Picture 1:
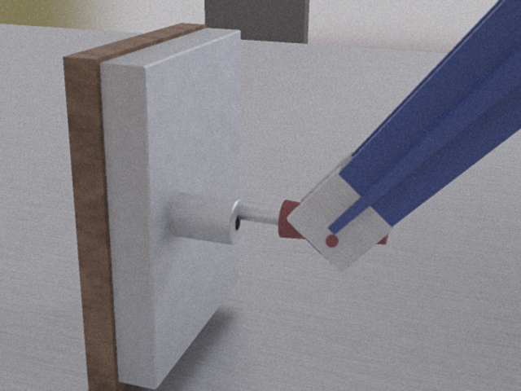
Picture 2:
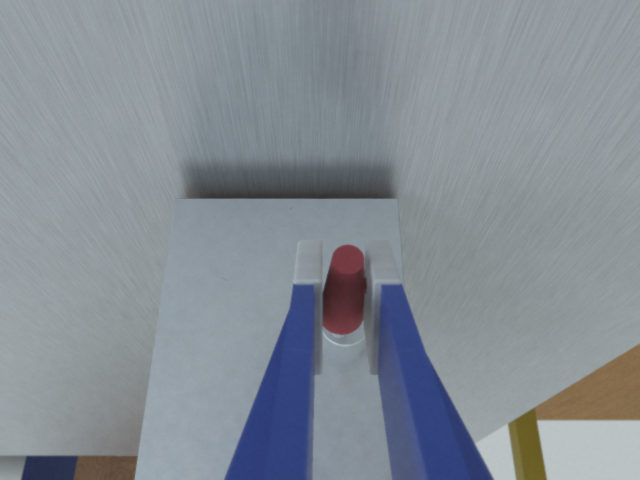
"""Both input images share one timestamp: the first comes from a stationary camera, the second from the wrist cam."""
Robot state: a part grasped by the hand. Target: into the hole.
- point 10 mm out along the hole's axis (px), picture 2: (346, 308)
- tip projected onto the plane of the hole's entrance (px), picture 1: (239, 212)
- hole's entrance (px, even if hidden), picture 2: (345, 320)
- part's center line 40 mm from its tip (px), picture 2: (346, 274)
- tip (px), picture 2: (338, 330)
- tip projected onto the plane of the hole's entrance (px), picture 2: (338, 330)
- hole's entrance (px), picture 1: (237, 222)
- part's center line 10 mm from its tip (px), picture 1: (269, 216)
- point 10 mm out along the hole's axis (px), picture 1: (267, 226)
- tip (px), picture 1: (240, 212)

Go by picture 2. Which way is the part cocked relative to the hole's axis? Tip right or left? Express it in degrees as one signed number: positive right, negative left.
-1

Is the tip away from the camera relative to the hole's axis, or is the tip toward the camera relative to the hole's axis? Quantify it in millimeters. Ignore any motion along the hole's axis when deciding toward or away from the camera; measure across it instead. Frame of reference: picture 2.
toward, 3 mm

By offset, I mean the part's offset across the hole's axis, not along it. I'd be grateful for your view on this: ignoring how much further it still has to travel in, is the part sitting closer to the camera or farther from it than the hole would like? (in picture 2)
closer

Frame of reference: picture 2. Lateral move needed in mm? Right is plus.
2 mm
